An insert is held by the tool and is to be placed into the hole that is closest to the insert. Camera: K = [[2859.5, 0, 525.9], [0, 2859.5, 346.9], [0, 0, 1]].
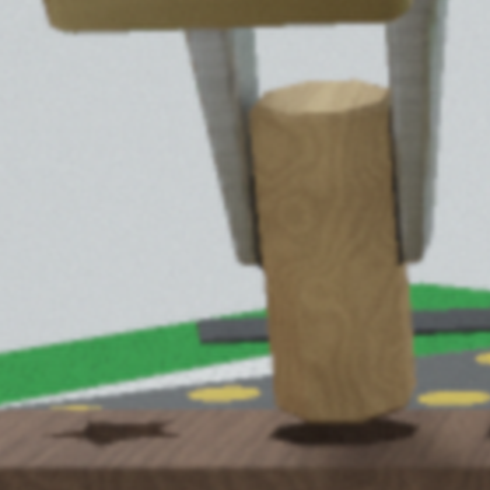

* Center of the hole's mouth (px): (343, 431)
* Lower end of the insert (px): (346, 401)
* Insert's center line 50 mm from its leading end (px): (324, 119)
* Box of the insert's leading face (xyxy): [284, 379, 408, 423]
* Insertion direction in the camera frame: [0.02, 0.99, 0.16]
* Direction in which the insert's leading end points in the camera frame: [0.05, 0.94, 0.34]
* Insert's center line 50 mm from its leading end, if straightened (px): (336, 109)

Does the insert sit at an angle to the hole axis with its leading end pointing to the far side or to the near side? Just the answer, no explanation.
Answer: Far side

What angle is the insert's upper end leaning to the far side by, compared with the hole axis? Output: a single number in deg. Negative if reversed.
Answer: -10

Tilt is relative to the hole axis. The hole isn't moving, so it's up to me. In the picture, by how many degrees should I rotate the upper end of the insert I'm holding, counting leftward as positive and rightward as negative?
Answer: -2°

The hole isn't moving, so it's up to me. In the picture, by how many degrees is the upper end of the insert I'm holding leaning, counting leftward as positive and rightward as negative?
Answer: 2°

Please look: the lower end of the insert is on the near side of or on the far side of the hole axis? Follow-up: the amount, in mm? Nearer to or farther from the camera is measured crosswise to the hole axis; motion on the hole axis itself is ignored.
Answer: Hard to tell from this view: somewhere between 8.0 mm to the near side and 6.0 mm to the far side. A closer look or another angle would help.
